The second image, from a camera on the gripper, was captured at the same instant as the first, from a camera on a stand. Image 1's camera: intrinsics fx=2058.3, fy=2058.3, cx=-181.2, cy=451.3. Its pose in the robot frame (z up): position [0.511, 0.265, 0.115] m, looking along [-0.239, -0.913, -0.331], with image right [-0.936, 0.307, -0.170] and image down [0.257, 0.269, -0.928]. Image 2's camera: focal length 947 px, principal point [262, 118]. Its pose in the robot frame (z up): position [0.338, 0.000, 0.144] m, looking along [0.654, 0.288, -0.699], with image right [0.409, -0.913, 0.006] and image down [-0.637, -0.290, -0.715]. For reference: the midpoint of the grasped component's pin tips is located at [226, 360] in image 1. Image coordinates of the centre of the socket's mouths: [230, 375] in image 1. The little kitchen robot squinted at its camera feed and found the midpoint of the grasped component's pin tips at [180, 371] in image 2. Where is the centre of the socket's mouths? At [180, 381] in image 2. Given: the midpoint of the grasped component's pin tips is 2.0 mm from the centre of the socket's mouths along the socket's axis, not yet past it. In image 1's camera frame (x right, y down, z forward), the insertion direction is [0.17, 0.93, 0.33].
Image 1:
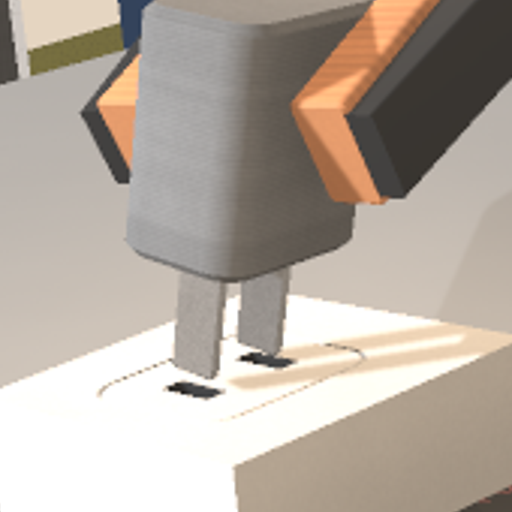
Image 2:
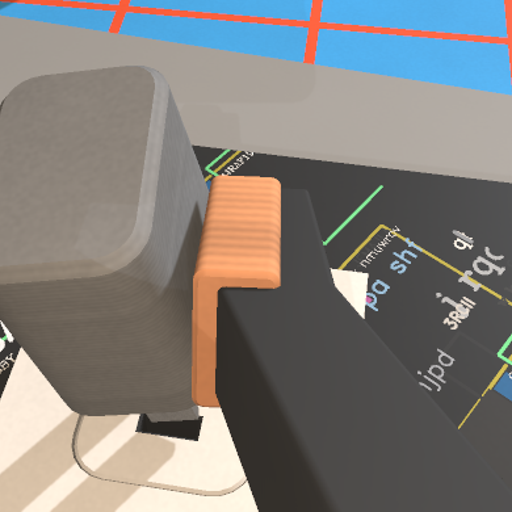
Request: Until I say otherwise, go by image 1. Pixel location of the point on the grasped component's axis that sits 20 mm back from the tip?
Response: [241, 211]
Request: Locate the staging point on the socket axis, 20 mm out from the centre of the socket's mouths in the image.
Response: [214, 224]
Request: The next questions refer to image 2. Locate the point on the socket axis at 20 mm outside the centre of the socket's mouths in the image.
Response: [171, 295]
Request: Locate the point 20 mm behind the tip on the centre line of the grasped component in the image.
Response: [138, 295]
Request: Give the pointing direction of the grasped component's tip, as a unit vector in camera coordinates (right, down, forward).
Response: [0.18, 0.65, 0.73]
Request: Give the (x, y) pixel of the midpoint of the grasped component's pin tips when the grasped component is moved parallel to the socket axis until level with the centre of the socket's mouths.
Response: [181, 379]
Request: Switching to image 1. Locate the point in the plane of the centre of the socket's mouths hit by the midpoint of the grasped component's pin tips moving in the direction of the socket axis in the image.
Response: [228, 375]
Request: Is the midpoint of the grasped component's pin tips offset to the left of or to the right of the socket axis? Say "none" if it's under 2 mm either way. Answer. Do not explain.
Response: none
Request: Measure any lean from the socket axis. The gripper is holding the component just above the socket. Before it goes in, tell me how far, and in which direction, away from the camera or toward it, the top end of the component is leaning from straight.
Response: 4 degrees, toward the camera
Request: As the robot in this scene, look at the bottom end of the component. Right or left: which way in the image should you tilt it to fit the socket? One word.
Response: right
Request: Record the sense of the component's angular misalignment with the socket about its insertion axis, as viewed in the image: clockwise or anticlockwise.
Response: anticlockwise
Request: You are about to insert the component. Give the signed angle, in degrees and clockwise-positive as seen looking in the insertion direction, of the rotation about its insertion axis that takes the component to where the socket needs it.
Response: +7°
